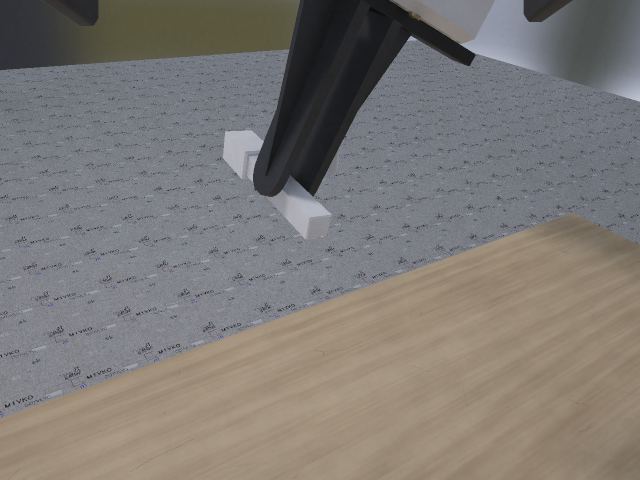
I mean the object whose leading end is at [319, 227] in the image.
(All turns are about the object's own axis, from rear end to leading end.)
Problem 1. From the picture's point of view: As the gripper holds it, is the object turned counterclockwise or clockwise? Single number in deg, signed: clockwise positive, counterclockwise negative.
-19

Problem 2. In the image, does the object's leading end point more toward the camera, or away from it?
Toward

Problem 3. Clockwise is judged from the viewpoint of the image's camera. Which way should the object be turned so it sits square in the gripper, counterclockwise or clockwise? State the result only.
Clockwise

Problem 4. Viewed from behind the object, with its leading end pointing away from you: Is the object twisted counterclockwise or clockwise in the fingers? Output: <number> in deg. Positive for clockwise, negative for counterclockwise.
+19
